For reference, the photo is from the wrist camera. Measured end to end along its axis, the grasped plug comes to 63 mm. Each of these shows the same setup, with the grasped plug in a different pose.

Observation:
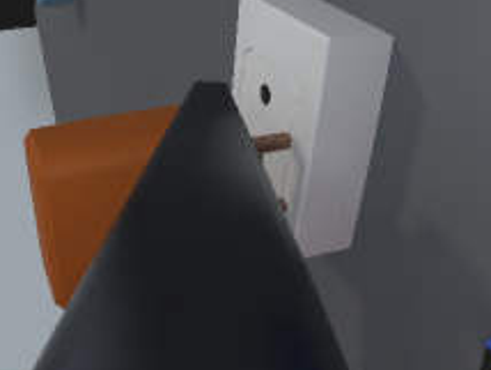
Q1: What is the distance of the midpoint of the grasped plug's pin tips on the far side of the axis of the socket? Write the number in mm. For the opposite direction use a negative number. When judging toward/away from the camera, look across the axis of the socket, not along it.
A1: -11

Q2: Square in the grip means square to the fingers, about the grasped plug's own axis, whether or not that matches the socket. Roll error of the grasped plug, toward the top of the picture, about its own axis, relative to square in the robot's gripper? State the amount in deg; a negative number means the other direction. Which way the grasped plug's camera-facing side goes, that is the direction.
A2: 7.1

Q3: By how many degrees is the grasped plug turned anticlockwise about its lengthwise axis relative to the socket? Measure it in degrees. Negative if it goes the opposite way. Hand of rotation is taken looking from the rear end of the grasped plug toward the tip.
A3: 2.3

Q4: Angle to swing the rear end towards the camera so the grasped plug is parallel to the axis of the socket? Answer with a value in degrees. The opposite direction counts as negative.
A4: 2.0

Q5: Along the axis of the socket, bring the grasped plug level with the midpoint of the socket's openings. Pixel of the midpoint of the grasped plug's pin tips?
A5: [288, 173]

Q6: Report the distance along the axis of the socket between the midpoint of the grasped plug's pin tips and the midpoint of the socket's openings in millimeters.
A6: 1 mm

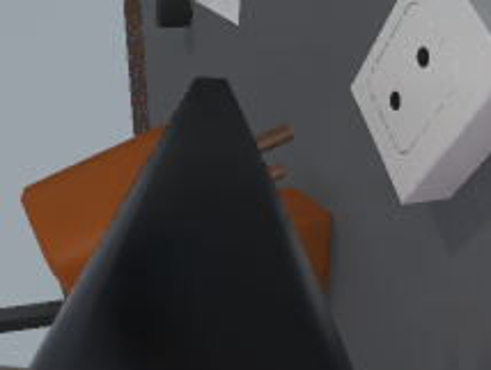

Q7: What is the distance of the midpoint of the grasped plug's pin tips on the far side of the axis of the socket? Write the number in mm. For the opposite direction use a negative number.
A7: -3

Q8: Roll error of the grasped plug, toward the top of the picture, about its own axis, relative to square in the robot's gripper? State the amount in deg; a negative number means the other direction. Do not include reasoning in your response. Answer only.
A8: -23.3

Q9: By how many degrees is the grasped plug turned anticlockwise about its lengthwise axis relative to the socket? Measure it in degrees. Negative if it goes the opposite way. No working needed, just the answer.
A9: -1.8

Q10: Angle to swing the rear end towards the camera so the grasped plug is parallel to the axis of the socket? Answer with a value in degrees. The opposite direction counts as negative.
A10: 3.0

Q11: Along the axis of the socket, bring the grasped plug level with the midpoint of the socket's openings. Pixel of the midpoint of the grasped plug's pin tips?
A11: [419, 140]

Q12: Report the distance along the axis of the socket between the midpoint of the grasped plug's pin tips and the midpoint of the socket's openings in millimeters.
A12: 41 mm
